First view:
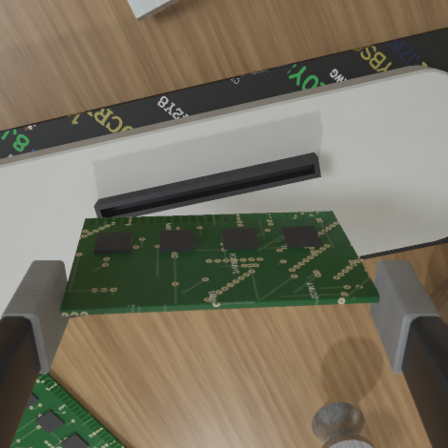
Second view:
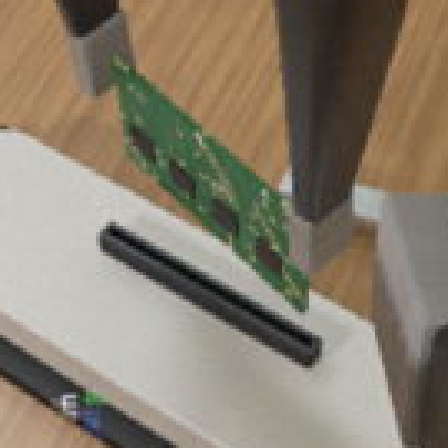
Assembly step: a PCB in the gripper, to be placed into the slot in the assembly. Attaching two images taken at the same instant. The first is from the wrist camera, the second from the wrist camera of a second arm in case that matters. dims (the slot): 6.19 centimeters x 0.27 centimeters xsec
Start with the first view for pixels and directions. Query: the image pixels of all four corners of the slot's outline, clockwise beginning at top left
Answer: (99, 209), (313, 163), (315, 173), (102, 218)
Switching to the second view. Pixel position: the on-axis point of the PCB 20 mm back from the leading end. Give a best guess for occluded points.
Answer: (211, 184)
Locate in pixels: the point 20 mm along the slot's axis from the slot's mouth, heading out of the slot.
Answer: (208, 234)
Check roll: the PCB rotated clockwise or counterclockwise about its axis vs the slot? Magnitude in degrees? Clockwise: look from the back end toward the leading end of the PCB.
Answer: 12° clockwise
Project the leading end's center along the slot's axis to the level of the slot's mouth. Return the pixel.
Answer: (212, 288)
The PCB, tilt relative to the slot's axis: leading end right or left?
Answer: right
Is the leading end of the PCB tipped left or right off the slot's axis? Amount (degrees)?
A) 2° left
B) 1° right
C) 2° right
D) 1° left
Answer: C
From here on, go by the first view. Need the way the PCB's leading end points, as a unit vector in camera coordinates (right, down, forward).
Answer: [-0.08, -0.52, 0.85]
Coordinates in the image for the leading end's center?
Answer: (210, 217)
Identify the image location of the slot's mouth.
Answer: (206, 191)
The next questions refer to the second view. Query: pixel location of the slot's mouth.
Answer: (207, 285)
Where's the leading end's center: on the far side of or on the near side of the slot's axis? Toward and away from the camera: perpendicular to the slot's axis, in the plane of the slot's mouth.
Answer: near side
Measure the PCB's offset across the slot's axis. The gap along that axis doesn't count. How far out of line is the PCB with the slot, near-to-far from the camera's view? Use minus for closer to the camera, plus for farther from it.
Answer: -1.0 mm
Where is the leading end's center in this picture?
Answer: (213, 230)
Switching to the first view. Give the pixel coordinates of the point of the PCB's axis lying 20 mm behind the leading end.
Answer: (216, 257)
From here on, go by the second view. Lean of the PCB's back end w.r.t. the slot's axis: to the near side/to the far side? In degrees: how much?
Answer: 8° to the near side
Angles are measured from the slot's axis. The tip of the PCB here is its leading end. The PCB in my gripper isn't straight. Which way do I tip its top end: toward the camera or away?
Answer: Away from the camera.
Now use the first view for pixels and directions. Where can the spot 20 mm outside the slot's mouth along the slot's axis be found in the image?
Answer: (204, 214)
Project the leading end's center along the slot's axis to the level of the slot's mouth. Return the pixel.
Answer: (211, 191)
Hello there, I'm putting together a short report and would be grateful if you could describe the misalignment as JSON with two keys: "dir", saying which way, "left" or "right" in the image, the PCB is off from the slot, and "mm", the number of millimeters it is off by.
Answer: {"dir": "right", "mm": 1.6}
